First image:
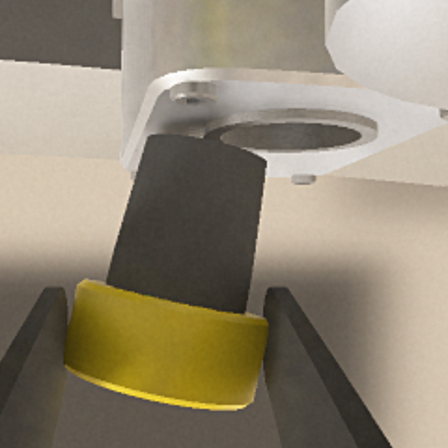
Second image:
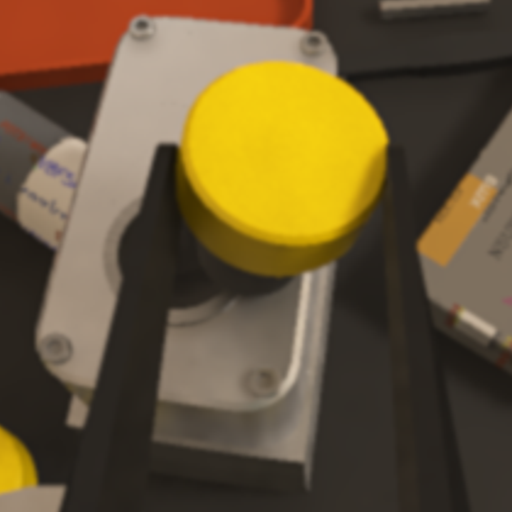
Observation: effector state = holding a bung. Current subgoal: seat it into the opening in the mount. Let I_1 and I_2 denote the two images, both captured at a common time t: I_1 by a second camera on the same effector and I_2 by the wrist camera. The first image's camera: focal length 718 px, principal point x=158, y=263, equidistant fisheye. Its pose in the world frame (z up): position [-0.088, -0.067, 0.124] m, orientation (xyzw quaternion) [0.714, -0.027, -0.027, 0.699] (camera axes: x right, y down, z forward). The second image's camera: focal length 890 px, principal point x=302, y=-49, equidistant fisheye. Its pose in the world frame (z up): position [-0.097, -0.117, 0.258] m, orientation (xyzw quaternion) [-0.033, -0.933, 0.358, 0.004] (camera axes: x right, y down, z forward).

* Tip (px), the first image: x=207, y=150
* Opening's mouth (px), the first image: x=291, y=137
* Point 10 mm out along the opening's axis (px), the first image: x=292, y=197
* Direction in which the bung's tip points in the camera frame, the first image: [0.21, -0.98, 0.01]
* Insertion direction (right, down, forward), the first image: [0.00, -1.00, 0.02]
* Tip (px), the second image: x=250, y=246
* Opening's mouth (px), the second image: x=177, y=252
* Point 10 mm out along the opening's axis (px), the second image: x=170, y=231
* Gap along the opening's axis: 2.3 mm
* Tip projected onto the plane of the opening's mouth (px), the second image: x=251, y=251
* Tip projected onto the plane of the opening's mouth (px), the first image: x=206, y=137
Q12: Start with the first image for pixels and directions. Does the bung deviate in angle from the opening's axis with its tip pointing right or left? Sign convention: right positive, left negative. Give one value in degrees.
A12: 12
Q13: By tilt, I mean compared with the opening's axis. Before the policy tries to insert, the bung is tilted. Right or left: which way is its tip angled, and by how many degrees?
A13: Right, 12 degrees
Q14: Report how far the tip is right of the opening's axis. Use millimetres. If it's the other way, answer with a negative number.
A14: -13.9
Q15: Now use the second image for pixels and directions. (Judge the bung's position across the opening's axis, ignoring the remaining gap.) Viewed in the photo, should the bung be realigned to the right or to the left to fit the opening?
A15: Left
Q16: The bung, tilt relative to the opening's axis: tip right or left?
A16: Left
